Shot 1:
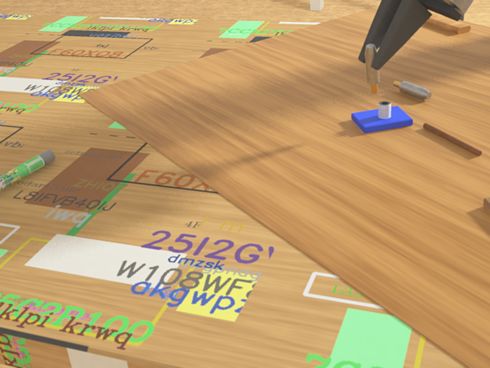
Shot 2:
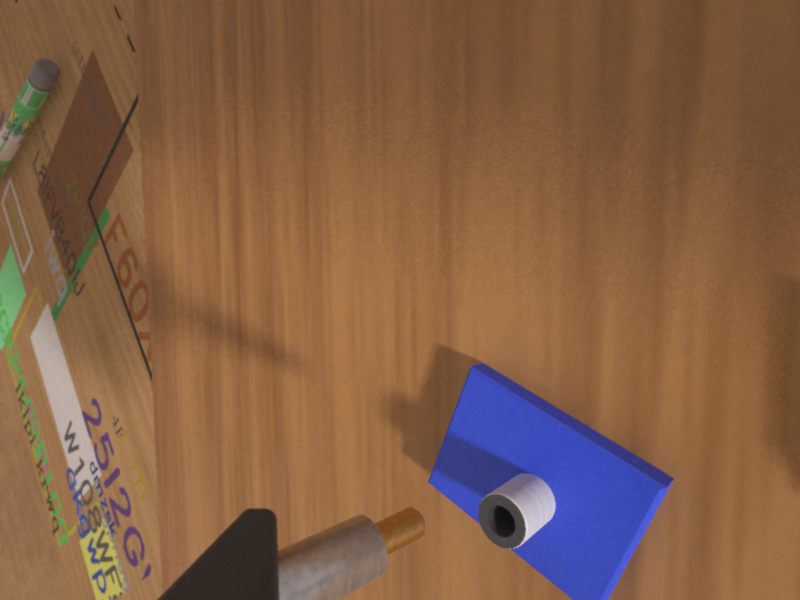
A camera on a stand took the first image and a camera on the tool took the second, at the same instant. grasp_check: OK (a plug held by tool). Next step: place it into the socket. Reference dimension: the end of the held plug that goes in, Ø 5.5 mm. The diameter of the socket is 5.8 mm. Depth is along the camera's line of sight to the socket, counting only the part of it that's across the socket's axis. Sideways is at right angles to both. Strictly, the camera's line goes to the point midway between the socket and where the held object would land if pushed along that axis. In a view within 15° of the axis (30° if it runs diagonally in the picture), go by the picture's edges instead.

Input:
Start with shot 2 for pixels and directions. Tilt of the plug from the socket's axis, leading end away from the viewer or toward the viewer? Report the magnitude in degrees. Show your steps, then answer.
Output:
Leading end at [417, 520]
20 mm back along its center line: [322, 568]
If it were straight, that would be at [336, 570]
The difference has a component of 14.2 px away from the viewer
At about 4.04 px/mm, that's 14.2 / 4.04 = 3.5 mm
Its tail end leans asin(3.5 / 20) = 10° that way, so its leading end points toward the viewer
Answer: toward, 10°
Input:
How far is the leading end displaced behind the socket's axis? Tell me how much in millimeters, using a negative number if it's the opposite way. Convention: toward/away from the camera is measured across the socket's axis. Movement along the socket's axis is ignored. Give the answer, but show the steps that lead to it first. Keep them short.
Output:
Shot 2: leading end at [417, 520], socket at [501, 521]
Shot 1: leading end at [374, 92], socket at [384, 103]
Let g be the gap along the axis, d the offset away from shot 2's camera, and s the offset downward in shot 2
s ≈ -8.0 mm
In shot 2 it looks 12.1 mm out along the axis: 0.62 g + 0.78 d + 0.04 s = 12.1
In shot 1 it looks 8.6 mm out along the axis: 0.92 g - 0.39 d - 0.02 s = 8.6
Solving: g = 11.9 mm, d = 6.5 mm
Answer: 6.5
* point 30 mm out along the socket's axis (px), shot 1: [385, 69]
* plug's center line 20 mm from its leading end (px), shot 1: [372, 71]
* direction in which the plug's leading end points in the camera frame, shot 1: [0.19, 0.77, 0.61]
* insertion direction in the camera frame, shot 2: [0.64, -0.07, 0.77]
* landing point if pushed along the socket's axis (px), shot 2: [455, 497]
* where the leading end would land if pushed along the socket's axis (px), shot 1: [374, 106]
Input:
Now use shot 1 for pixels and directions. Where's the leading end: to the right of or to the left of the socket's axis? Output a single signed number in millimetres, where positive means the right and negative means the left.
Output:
-8.4
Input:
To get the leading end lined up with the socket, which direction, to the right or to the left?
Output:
right
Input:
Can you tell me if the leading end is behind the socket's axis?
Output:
no
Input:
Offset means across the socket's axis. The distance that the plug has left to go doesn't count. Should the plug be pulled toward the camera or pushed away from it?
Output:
pushed
